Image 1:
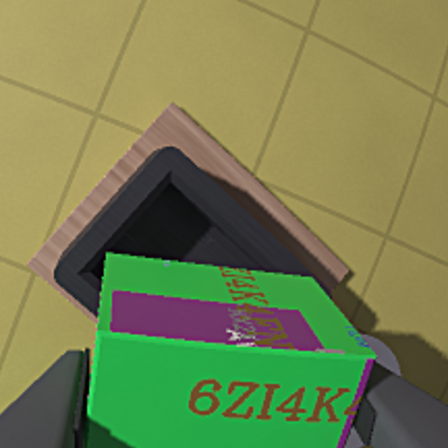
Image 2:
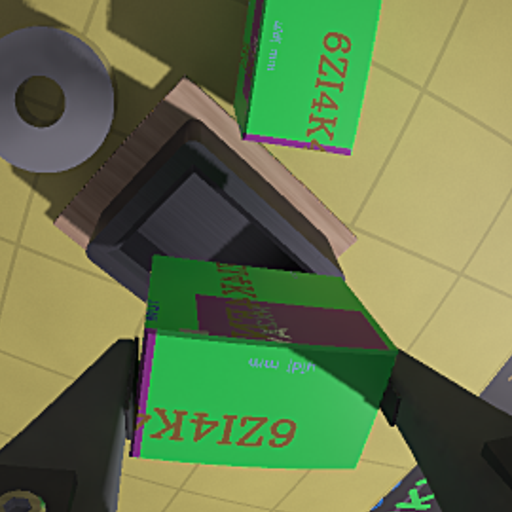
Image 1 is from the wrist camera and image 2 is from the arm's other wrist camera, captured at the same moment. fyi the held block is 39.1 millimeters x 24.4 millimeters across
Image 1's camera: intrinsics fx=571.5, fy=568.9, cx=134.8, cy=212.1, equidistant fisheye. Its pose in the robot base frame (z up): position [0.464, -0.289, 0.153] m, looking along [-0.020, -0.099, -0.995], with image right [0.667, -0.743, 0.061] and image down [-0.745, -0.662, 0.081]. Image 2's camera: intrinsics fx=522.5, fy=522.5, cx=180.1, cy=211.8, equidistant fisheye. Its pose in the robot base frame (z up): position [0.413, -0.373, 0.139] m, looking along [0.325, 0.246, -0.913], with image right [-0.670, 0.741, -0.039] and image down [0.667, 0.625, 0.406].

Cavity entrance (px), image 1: x=198, y=288
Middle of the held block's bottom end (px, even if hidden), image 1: x=200, y=323
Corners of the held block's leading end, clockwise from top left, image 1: x=109, y=254, x=307, y=278, x=280, y=382, x=94, y=364
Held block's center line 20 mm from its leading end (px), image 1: x=215, y=377
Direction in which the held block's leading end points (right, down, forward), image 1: [-0.01, -0.25, 0.97]
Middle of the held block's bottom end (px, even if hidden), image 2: x=239, y=319
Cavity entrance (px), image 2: x=218, y=268
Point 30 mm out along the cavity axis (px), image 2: x=221, y=342
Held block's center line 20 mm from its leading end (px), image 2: x=252, y=369
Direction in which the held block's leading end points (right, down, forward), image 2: [-0.01, -0.25, 0.97]
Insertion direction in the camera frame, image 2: [0.04, -0.41, 0.91]
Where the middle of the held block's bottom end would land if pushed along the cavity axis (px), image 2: x=233, y=262
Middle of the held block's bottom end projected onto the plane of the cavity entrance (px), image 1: x=182, y=295
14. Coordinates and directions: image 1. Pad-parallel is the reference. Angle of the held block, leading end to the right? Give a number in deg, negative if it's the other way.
0
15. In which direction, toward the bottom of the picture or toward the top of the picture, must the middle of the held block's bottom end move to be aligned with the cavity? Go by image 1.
Up
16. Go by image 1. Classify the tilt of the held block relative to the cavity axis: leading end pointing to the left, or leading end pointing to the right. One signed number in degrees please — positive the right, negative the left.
3
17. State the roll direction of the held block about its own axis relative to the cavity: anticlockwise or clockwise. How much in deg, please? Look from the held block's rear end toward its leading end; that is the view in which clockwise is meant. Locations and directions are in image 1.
34° anticlockwise
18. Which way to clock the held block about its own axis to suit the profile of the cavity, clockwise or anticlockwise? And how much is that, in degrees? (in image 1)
34° clockwise
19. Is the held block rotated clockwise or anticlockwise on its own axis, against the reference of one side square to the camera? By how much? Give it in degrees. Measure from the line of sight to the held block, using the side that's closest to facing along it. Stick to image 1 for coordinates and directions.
24° clockwise
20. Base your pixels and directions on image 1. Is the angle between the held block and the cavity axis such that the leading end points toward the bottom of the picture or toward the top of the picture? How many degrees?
10° up
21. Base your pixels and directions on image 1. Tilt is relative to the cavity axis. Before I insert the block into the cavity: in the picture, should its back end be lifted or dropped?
Lifted
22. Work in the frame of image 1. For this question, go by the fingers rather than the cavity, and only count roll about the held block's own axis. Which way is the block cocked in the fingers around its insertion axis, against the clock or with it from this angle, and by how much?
With the clock, 8°
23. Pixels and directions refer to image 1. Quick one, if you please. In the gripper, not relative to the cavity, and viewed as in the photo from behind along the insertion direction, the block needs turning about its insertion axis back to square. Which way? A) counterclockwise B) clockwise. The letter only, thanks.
A
